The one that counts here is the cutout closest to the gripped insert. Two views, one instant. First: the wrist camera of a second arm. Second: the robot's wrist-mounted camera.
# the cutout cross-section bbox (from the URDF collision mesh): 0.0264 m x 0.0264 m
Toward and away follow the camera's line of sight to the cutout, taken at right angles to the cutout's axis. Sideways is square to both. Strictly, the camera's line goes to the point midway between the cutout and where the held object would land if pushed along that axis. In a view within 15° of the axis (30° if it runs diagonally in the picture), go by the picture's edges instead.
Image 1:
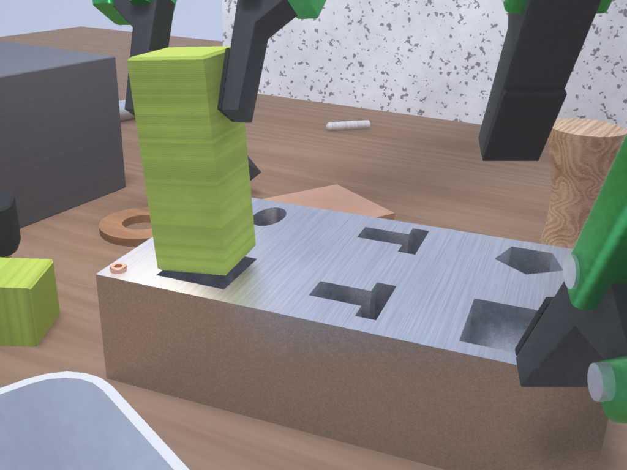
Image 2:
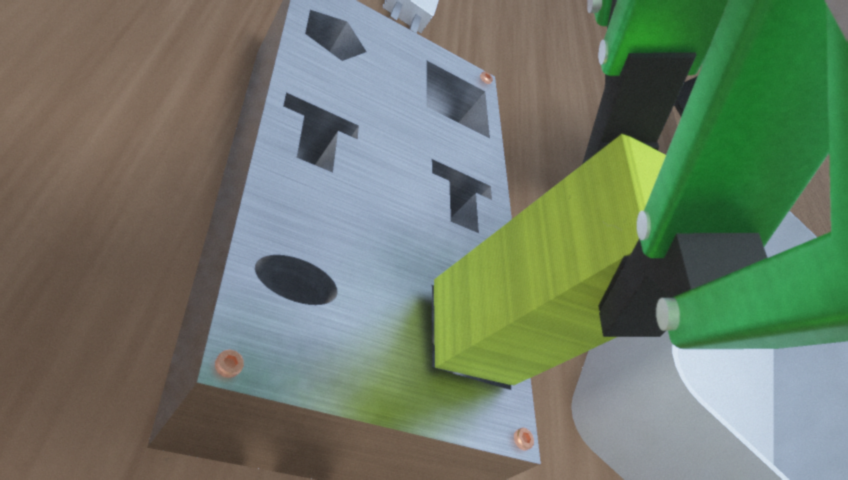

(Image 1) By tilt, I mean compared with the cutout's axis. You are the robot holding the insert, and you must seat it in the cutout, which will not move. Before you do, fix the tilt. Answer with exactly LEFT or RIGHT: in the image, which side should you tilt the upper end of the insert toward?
RIGHT
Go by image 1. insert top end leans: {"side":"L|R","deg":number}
{"side":"L","deg":4}
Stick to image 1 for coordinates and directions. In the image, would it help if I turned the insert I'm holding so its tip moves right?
No
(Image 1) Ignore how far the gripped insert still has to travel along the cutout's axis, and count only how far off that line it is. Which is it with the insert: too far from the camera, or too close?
Too far from the camera, 1.5 mm.
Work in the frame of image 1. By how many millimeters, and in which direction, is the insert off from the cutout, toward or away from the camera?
1.5 mm away from the camera
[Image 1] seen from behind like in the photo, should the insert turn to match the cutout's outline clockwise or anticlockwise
clockwise
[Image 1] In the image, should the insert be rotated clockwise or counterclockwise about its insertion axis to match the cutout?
clockwise
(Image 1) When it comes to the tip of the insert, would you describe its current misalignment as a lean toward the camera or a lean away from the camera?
Toward
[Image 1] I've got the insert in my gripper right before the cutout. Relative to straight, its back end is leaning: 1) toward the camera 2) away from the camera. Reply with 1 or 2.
2
